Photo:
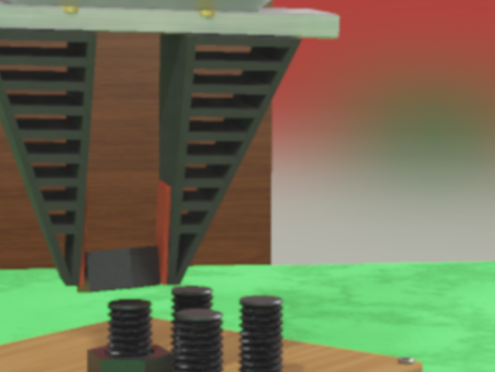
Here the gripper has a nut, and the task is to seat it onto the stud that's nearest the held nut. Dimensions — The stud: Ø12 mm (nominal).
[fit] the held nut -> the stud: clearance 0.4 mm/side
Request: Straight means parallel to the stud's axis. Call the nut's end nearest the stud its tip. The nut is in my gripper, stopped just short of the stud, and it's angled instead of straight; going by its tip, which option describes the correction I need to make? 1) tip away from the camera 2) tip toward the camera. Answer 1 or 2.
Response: 1
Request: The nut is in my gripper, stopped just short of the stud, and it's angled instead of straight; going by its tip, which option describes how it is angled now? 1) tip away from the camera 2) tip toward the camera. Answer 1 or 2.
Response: 2
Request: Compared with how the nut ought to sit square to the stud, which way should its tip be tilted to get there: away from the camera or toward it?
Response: Away from the camera
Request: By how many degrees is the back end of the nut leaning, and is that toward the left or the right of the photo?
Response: 5.5°, toward the left.
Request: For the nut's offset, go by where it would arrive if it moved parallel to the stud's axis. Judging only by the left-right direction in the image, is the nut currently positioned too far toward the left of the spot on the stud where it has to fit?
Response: Yes
